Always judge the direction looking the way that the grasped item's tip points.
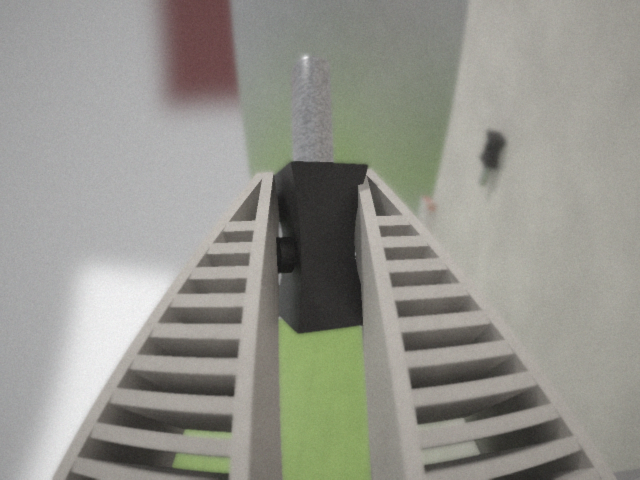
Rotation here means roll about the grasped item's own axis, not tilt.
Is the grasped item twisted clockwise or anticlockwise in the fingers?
clockwise

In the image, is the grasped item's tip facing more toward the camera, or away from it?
away
